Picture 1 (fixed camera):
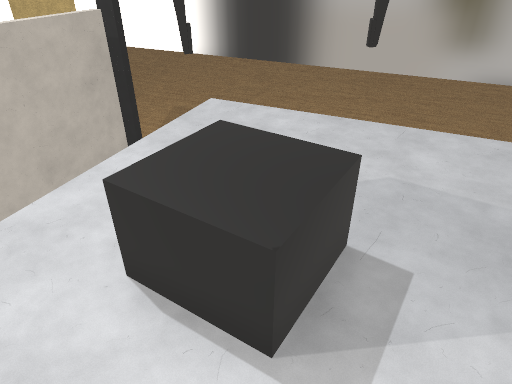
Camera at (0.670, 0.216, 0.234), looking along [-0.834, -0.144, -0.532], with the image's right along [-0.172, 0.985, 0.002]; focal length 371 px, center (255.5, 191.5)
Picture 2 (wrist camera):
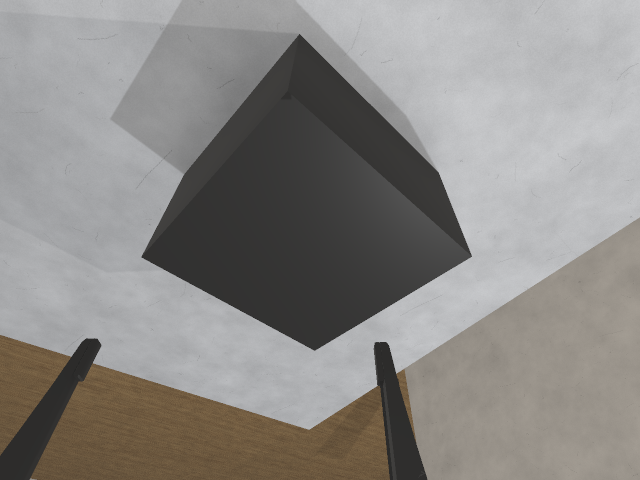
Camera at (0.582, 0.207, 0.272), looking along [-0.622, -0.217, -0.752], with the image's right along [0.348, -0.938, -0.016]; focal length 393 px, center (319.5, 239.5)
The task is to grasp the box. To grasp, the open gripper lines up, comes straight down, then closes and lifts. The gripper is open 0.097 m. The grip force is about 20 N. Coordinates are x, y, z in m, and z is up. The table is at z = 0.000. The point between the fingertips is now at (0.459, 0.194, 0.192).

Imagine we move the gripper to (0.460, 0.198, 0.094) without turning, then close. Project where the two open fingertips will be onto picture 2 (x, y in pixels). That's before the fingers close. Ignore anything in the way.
(172, 184) and (352, 185)

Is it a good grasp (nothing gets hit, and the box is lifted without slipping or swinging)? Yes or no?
No

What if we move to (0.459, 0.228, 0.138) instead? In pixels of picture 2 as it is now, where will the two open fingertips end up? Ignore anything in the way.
(74, 219) and (294, 221)

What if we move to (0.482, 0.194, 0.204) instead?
(82, 334) and (410, 338)

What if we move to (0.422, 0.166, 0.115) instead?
(210, 272) and (379, 274)

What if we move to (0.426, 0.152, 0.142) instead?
(227, 310) and (412, 312)

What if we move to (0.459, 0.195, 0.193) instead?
(97, 343) and (373, 347)

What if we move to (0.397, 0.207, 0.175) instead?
(87, 373) and (289, 376)

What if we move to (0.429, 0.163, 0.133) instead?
(211, 289) and (393, 291)

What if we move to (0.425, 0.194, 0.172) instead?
(120, 344) and (336, 346)
